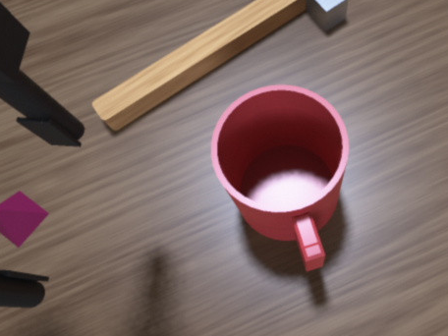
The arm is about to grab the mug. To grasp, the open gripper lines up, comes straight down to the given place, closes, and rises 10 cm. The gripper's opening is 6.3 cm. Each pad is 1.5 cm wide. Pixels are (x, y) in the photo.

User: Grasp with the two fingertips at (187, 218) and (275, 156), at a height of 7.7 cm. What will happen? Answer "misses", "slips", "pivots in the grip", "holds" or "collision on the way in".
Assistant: holds
